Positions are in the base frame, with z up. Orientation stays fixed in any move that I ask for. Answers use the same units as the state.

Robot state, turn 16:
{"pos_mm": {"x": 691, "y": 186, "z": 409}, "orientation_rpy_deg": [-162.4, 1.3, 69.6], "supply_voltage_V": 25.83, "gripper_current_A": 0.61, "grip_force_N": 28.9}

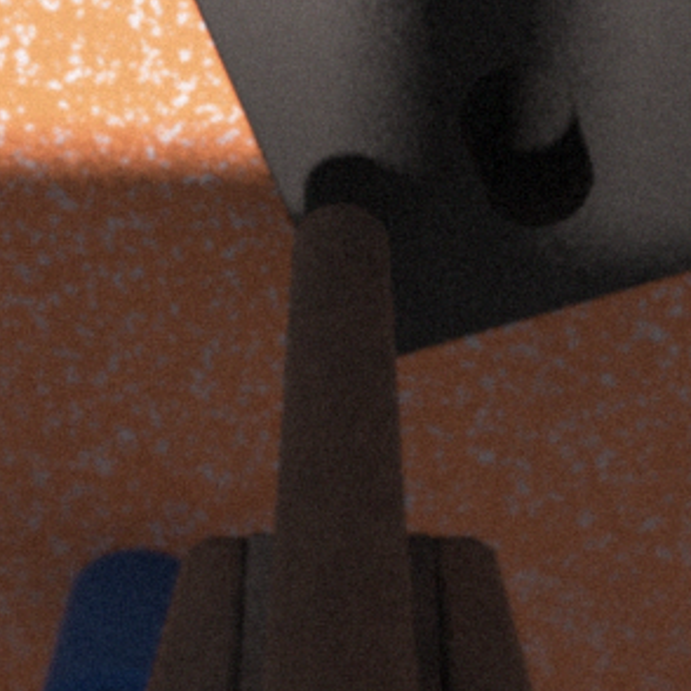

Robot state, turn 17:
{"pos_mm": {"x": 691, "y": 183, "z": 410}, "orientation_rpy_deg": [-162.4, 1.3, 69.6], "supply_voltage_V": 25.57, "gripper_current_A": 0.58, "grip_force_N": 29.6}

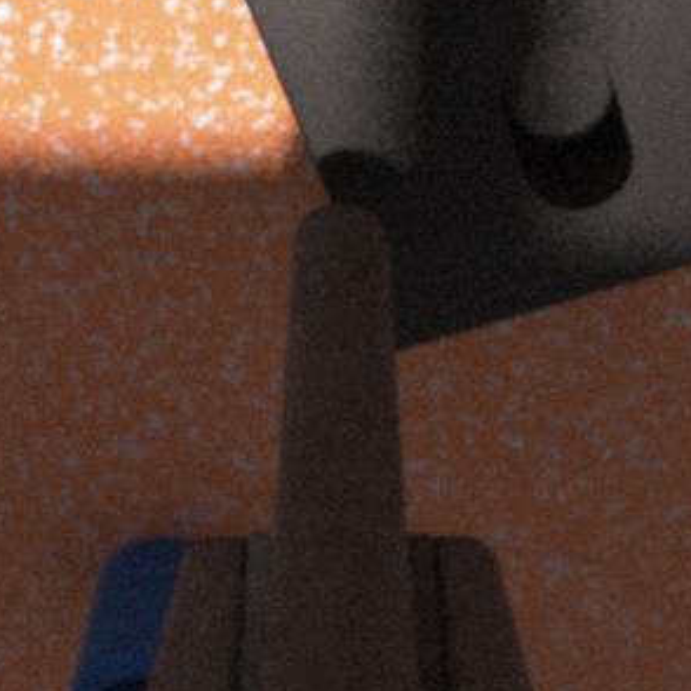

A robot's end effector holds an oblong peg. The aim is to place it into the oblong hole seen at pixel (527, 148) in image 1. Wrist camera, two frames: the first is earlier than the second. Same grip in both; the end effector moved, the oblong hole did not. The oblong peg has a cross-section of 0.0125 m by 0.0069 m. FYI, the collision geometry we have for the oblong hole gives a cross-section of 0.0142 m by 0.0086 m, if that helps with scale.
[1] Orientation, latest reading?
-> [-162.4, 1.3, 69.6]

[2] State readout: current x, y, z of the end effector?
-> {"x": 691, "y": 183, "z": 410}
